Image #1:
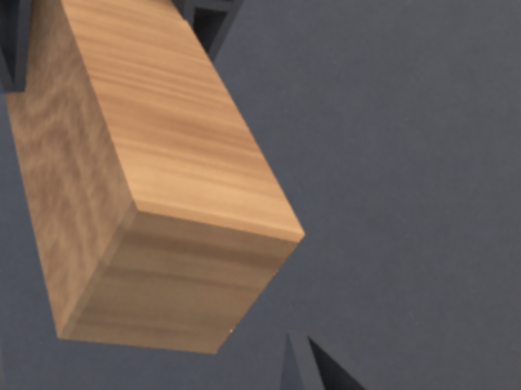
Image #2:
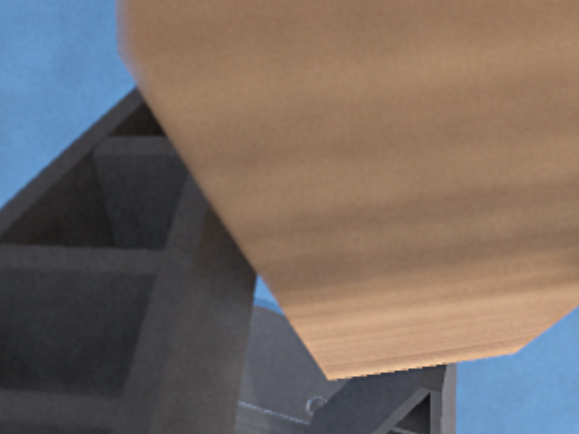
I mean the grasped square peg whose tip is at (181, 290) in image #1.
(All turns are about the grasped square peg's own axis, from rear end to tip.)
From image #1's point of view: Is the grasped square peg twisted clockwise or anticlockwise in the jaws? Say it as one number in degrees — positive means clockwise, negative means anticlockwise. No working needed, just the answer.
9
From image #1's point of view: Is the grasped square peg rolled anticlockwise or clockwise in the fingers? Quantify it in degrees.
9 deg clockwise
